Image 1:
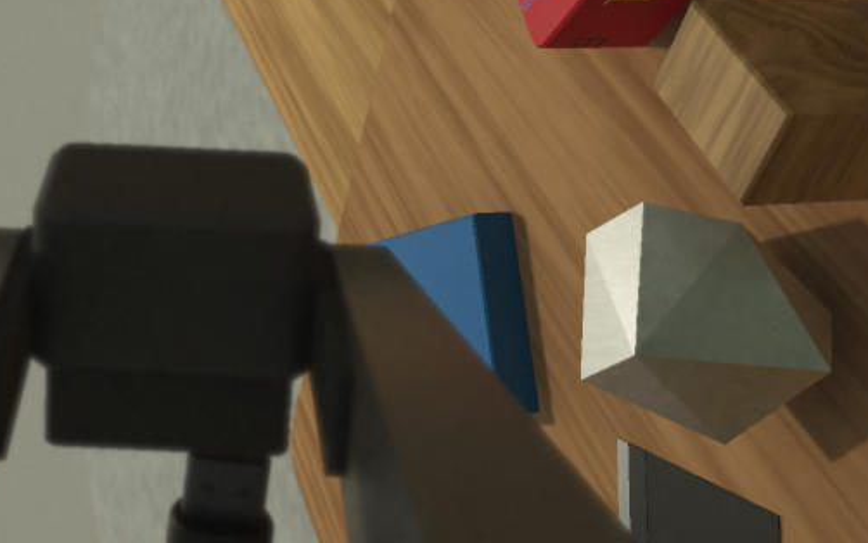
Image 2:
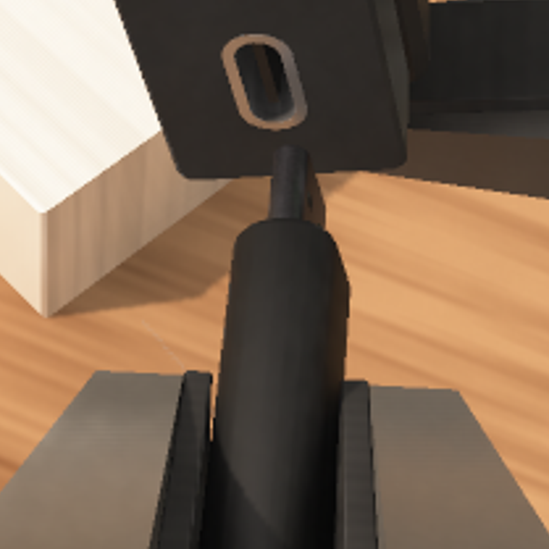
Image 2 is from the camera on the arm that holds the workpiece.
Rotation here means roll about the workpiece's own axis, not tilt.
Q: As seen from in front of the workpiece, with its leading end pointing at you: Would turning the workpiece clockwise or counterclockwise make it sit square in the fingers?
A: Counterclockwise
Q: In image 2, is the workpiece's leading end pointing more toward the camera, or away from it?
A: Away
